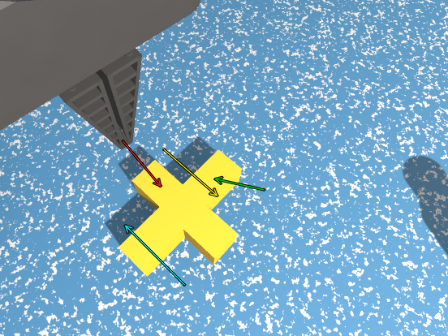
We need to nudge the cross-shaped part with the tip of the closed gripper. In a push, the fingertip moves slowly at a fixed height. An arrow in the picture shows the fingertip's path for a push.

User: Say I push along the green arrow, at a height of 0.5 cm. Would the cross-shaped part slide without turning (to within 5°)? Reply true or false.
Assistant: false
